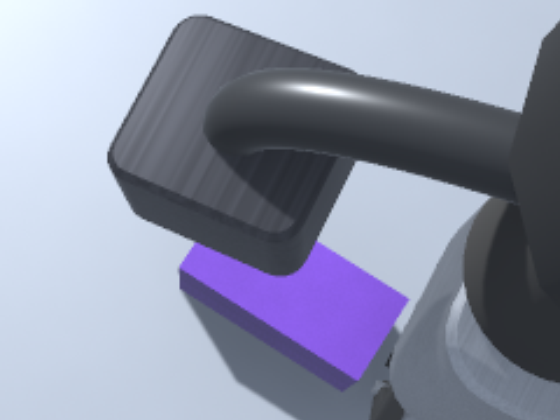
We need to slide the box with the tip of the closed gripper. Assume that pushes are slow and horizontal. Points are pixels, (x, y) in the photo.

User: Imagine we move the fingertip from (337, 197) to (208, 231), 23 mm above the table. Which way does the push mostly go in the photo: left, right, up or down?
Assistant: left

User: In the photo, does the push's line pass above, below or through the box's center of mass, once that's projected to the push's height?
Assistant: Above it

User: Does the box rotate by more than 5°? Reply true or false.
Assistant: true
